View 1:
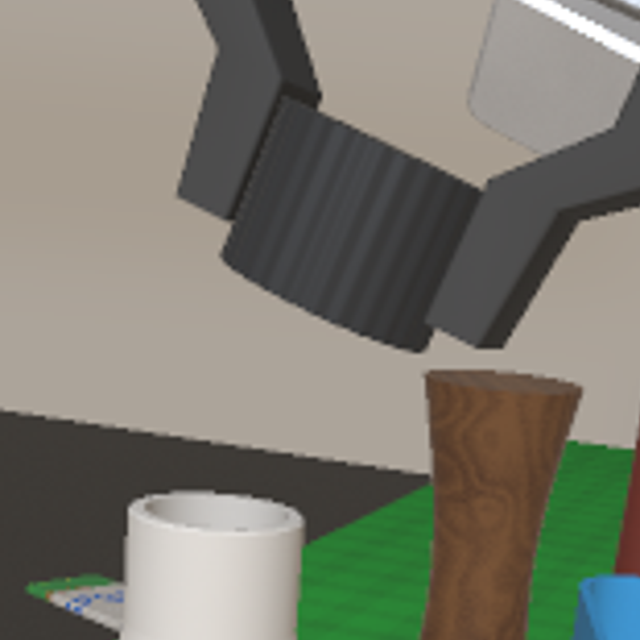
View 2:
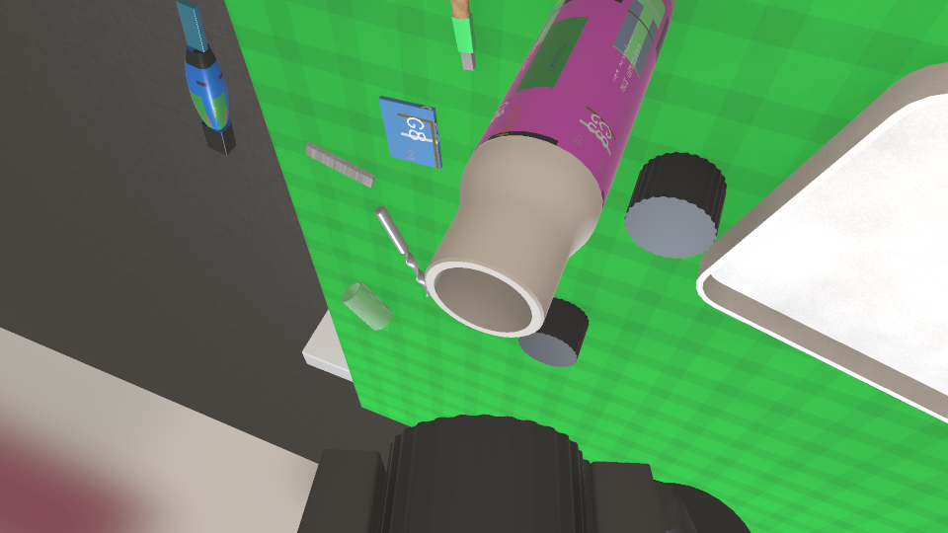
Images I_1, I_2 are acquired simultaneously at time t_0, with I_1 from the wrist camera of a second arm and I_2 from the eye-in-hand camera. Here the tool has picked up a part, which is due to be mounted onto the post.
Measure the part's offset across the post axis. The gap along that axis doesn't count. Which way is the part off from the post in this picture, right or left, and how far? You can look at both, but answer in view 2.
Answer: Right, 11 mm
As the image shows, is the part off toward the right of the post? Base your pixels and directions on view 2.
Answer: Yes
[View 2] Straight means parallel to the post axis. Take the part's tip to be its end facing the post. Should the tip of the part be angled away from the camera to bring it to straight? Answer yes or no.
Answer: no
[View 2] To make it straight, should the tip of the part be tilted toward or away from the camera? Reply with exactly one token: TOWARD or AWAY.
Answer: TOWARD
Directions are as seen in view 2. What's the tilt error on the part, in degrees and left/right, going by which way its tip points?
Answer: 18.1° left
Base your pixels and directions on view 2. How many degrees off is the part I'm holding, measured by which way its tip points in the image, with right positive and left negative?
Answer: -18.1°
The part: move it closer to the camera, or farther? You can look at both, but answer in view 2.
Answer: Farther
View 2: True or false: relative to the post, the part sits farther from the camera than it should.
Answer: False
